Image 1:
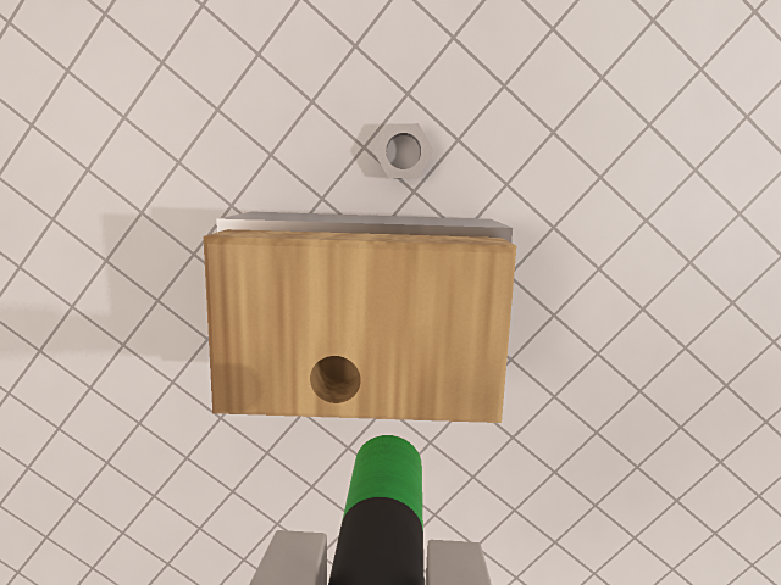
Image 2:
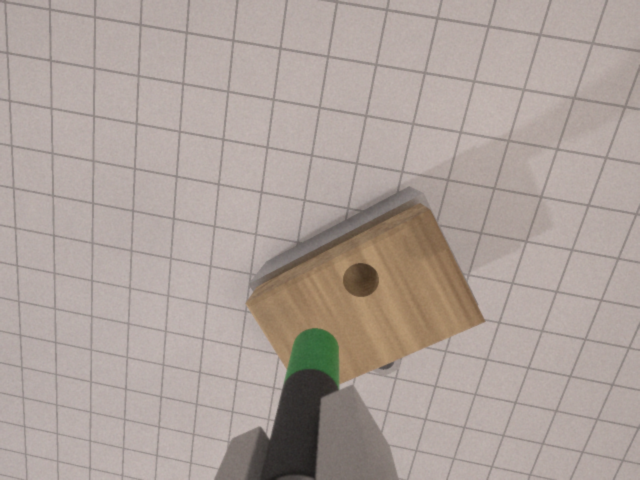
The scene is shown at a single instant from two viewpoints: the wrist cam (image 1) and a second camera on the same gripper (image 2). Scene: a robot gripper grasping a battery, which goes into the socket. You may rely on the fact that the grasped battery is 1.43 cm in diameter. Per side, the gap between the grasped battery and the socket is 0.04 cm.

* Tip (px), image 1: (388, 464)
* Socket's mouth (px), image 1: (335, 379)
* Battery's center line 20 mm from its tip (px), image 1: (382, 527)
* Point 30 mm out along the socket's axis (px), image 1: (320, 428)
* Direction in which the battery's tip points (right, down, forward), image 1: [0.05, -0.22, 0.97]
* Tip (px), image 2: (315, 348)
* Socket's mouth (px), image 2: (360, 280)
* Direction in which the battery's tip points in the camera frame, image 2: [0.05, -0.22, 0.97]
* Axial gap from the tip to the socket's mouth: 42.6 mm
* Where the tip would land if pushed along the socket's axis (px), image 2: (325, 295)
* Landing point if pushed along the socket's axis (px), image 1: (390, 384)
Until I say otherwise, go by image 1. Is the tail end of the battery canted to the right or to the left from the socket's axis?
Left
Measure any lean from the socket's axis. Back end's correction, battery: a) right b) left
a
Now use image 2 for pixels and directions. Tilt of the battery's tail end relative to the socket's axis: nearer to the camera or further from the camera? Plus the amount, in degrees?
1.0° nearer
